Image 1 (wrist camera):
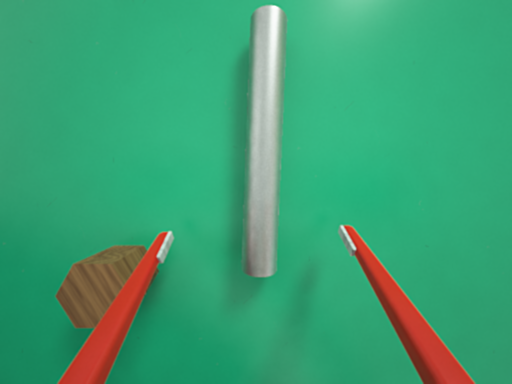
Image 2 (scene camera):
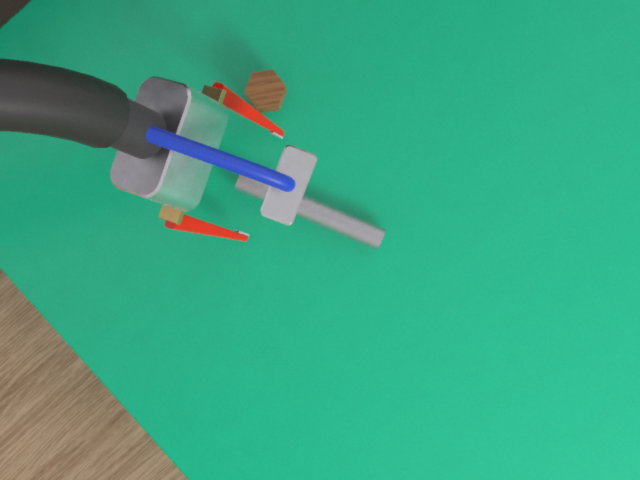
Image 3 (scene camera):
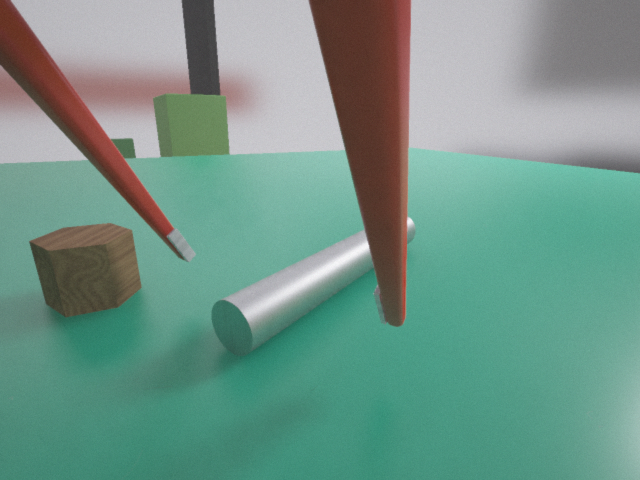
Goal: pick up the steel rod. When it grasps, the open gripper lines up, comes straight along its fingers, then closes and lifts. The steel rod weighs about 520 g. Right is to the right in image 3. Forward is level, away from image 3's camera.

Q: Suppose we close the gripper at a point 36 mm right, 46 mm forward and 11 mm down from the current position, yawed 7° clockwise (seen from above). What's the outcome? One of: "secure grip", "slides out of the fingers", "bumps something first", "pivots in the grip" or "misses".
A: secure grip
